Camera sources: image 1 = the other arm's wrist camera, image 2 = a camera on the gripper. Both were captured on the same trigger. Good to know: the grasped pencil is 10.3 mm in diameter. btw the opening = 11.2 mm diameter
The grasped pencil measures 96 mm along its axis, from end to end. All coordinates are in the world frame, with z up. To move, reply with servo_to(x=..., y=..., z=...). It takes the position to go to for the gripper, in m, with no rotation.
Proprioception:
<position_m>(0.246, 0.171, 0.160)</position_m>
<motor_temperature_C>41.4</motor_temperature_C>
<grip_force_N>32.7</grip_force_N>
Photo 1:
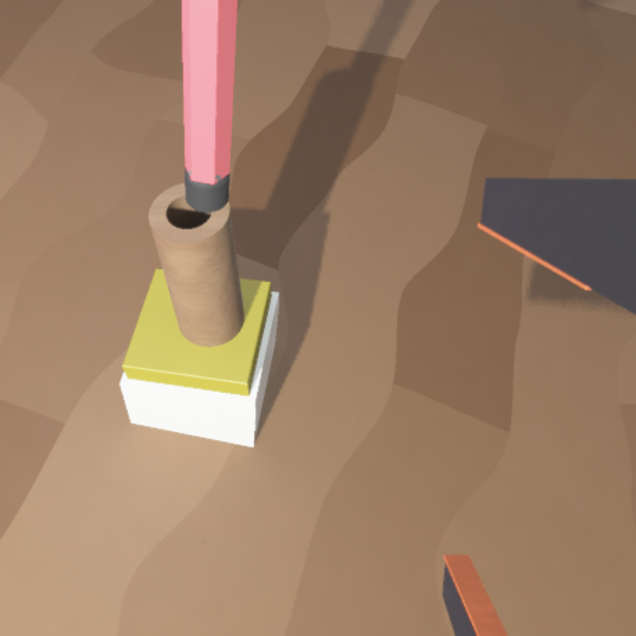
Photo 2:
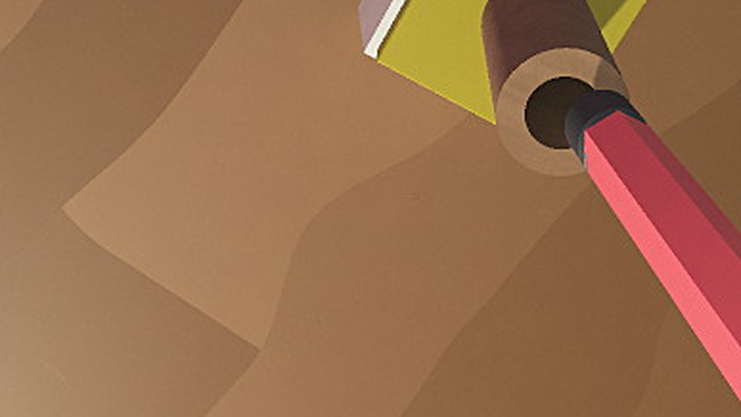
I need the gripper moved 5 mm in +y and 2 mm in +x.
servo_to(x=0.248, y=0.176, z=0.160)
